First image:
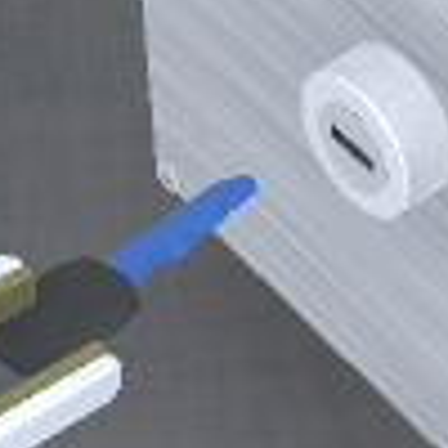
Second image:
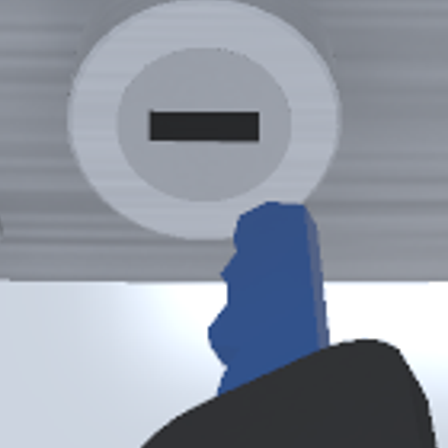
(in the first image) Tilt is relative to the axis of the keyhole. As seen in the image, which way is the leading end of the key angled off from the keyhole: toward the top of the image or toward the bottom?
top
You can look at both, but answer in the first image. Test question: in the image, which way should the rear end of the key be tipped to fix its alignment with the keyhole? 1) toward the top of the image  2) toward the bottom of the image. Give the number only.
1
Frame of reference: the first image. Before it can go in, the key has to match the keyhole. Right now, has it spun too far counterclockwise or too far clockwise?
counterclockwise
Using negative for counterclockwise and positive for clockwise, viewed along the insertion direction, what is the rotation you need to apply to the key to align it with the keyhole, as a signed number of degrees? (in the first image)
+29°
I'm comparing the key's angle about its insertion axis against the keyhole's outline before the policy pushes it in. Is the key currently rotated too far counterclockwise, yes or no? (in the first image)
Yes.
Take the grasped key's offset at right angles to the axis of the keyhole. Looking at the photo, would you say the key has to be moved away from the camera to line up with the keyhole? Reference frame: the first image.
No
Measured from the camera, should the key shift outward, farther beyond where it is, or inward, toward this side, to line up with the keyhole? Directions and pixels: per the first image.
Inward
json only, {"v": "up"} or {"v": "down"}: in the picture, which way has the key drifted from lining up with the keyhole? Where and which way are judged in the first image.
{"v": "up"}
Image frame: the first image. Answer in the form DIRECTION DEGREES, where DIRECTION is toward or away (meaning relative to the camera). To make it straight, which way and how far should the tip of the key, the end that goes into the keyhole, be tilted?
away 3
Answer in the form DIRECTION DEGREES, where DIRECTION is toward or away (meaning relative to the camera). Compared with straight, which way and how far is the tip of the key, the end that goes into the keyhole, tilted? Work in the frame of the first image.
toward 3
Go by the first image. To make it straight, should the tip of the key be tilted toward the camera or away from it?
The tip should be tilted 3° away from the camera.
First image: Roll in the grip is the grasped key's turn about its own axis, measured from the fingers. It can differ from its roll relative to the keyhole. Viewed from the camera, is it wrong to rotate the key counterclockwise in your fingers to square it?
Yes
